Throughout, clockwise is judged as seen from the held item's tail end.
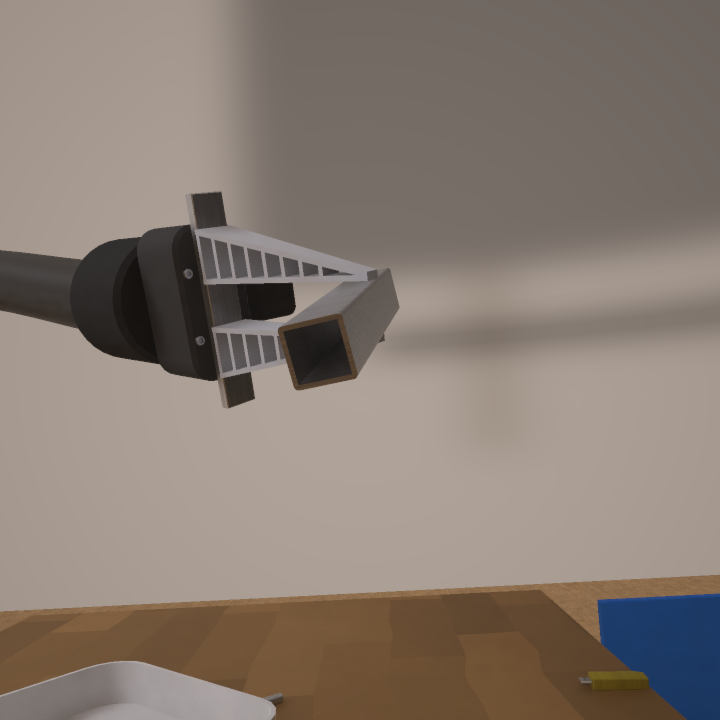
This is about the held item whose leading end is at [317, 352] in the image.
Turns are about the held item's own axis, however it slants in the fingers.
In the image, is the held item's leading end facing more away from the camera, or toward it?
Toward

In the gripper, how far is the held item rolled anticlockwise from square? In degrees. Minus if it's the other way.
-8
